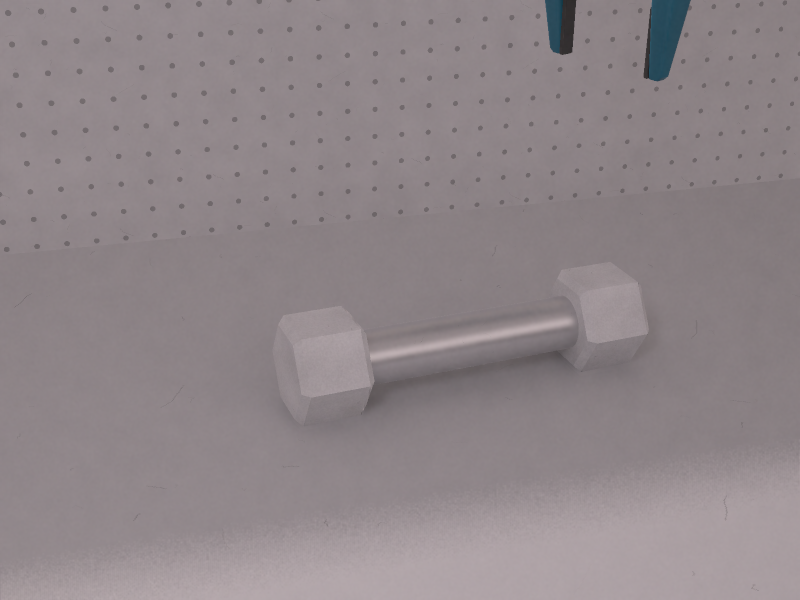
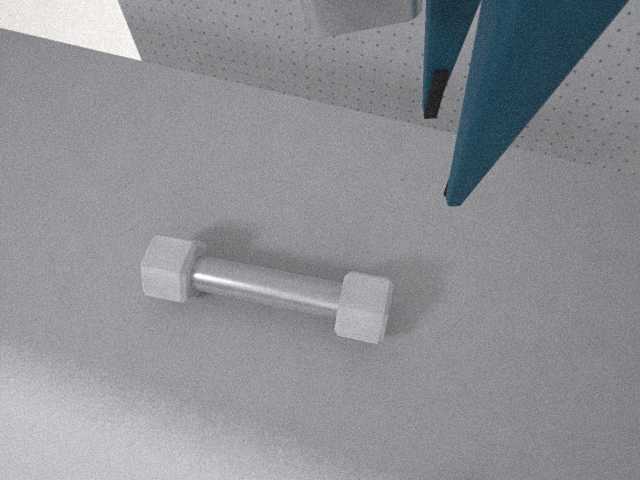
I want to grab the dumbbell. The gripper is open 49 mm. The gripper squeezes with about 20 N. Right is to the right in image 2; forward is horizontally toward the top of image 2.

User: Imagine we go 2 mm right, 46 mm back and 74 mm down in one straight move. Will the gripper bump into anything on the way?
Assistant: No
